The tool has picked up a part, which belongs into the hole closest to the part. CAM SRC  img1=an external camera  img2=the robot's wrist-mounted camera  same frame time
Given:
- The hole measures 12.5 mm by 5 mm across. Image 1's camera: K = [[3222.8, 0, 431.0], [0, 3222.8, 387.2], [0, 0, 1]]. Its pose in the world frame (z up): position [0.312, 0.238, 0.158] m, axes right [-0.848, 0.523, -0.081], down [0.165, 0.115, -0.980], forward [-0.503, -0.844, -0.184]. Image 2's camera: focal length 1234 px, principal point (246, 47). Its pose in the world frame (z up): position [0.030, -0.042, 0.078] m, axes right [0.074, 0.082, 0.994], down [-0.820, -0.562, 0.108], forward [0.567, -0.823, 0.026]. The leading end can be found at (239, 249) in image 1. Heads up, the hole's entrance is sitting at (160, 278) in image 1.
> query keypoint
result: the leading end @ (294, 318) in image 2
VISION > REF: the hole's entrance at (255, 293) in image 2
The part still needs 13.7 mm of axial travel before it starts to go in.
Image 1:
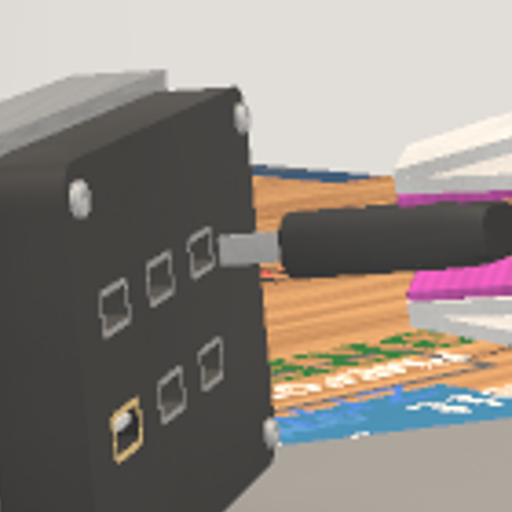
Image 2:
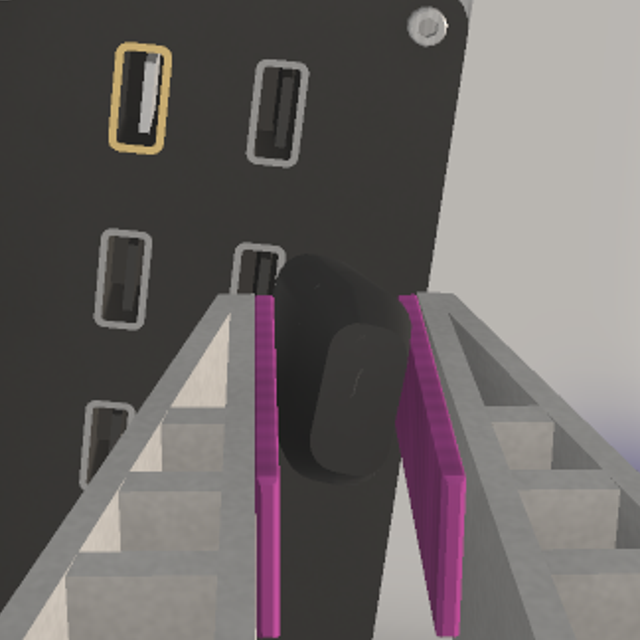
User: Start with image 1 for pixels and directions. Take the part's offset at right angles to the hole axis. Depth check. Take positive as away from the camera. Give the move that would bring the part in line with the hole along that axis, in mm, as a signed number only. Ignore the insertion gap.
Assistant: +4

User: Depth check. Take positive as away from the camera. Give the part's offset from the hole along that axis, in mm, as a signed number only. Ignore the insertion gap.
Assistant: -4

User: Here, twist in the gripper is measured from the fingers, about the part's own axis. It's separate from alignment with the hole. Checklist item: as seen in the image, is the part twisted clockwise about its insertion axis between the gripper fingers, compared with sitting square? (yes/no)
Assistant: Yes

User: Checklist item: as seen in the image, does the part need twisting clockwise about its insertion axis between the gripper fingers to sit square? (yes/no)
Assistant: No

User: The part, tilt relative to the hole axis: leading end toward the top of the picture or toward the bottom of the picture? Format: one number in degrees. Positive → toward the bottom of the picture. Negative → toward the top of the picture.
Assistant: 1

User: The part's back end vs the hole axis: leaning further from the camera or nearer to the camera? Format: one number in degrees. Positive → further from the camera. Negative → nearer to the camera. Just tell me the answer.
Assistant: -18

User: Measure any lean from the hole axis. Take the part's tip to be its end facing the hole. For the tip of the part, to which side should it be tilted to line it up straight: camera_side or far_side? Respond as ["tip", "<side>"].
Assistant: ["tip", "camera_side"]

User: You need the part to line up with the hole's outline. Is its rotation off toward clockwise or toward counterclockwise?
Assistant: It's off toward clockwise.

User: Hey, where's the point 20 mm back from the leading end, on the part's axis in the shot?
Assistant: (355, 240)

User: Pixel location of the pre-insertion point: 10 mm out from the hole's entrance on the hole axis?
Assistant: (223, 275)

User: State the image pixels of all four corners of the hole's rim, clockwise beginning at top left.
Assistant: (147, 269), (168, 256), (172, 288), (151, 301)

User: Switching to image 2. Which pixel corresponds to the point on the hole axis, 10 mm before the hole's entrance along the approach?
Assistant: (255, 327)

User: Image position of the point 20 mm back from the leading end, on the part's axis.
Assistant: (317, 347)

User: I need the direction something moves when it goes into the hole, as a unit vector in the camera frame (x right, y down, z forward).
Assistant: [0.00, -0.24, 0.97]

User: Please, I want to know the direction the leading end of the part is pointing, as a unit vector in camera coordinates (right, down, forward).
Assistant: [-0.09, 0.06, 0.99]

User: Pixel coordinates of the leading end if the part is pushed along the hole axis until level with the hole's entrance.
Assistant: (290, 272)

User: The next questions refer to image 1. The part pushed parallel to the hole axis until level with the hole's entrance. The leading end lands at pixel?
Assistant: (151, 254)

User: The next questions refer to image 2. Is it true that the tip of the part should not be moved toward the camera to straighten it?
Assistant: No

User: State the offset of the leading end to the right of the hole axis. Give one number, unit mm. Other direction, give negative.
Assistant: 5

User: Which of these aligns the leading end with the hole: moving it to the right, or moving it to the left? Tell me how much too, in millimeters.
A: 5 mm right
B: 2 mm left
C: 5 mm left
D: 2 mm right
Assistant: C
